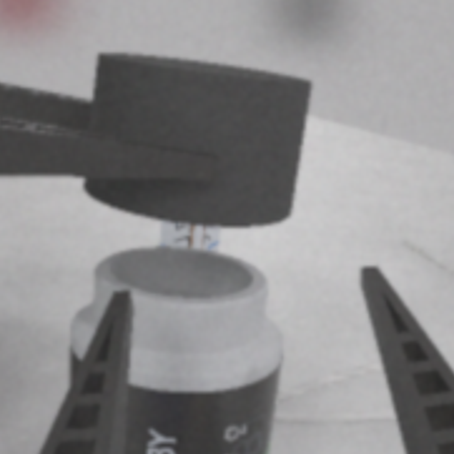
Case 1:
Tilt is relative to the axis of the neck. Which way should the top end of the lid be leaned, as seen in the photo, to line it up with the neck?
Left
